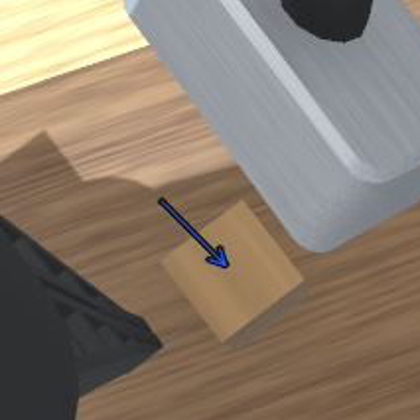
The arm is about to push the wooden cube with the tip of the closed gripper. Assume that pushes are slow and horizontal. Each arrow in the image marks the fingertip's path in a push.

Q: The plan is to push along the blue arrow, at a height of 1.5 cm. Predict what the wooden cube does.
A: It slides along with almost no turn.
